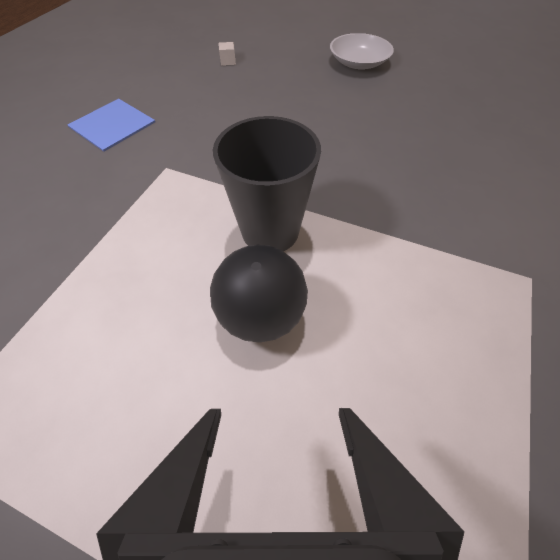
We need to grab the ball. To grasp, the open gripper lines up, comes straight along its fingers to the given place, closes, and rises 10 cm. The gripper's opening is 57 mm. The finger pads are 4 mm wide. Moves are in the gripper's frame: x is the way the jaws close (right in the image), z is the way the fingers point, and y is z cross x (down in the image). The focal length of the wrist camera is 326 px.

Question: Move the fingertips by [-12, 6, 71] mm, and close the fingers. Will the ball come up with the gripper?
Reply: No

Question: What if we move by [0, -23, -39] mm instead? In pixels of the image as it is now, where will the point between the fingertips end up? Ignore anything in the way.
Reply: [280, 434]

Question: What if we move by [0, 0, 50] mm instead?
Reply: [279, 356]
